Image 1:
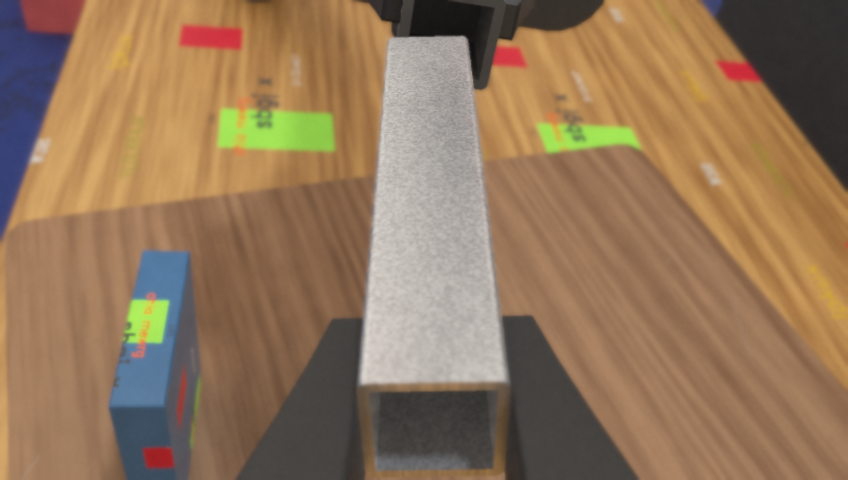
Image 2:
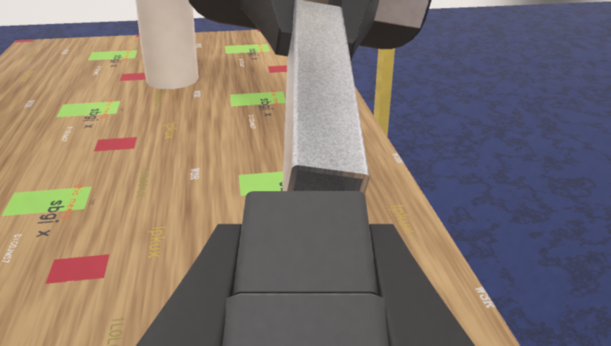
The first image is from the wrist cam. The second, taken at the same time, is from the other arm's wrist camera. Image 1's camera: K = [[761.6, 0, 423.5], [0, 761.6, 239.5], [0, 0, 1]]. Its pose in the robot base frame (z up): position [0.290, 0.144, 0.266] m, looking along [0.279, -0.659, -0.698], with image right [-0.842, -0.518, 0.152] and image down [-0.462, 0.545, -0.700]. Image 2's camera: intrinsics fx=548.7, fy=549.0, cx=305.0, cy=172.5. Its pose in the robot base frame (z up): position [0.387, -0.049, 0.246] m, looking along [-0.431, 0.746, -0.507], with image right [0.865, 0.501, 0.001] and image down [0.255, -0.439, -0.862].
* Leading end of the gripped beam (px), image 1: [428, 74]
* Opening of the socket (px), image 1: [448, 39]
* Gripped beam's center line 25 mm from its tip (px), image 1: [429, 141]
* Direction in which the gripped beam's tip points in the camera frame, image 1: [0.00, -0.61, 0.79]
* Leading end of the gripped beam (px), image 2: [324, 199]
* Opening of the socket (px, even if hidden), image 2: [305, 234]
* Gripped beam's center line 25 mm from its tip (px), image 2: [320, 129]
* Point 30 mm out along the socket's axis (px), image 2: [305, 138]
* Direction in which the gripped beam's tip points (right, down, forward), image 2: [0.01, 0.61, -0.79]
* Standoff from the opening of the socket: 12.3 mm
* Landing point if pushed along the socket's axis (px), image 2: [326, 244]
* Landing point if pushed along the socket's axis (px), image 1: [428, 48]
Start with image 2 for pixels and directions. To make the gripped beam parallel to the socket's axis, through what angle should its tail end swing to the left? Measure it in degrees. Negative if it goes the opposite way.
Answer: -1
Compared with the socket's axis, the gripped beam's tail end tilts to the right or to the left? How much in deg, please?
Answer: 1° left
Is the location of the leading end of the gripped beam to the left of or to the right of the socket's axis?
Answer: Right
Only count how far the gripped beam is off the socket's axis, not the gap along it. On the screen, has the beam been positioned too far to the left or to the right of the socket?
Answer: It has been positioned too far to the right.
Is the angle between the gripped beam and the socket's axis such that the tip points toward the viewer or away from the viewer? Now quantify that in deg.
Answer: 0°
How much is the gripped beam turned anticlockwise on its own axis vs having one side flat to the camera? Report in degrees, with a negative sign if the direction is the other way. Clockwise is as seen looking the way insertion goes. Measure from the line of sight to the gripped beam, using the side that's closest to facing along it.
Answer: +14
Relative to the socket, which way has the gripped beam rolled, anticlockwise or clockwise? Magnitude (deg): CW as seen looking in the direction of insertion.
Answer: 10° anticlockwise
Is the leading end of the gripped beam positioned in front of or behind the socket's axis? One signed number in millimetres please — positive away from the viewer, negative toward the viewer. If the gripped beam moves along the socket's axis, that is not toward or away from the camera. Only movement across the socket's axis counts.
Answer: +2.6
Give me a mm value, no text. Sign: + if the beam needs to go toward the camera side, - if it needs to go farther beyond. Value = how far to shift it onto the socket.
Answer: 2.6
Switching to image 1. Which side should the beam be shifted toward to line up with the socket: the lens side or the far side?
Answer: the lens side
